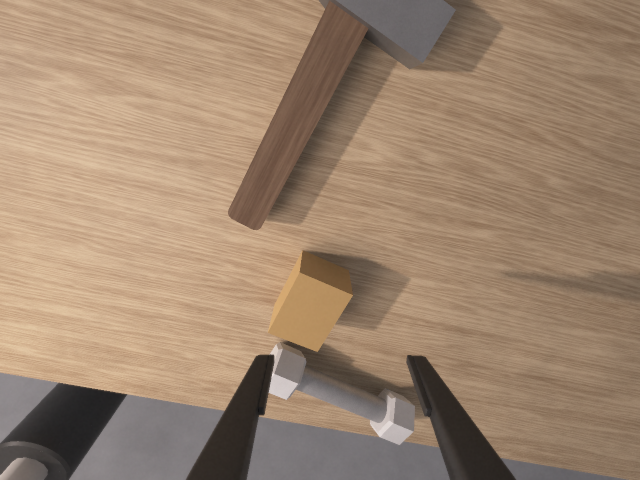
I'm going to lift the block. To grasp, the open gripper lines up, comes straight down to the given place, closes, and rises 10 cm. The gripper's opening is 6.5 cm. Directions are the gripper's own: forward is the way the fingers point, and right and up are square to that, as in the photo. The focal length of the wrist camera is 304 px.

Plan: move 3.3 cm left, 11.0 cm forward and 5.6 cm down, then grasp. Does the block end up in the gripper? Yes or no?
No

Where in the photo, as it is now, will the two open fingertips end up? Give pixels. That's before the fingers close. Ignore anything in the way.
[258, 313] and [330, 314]

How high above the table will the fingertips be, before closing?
2.2 cm
